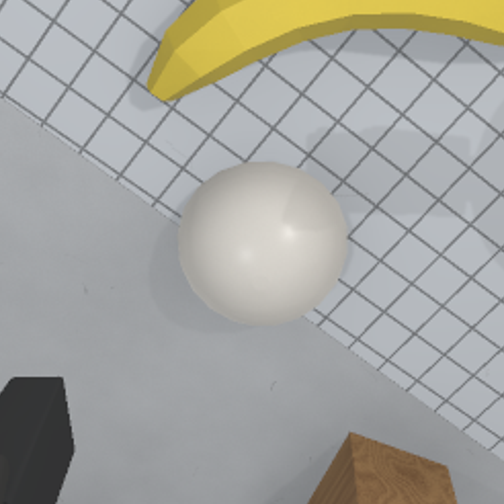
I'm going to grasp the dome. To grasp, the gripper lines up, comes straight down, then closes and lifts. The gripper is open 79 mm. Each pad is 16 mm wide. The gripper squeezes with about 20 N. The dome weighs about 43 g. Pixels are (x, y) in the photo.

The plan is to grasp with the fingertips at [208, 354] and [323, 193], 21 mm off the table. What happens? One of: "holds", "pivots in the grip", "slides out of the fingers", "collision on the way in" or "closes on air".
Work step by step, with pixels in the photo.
Way in: clear.
The fingers overlap it by 12 mm from their tips.
They meet a corner or a slope.
That's too steep for friction to hold.
Answer: slides out of the fingers
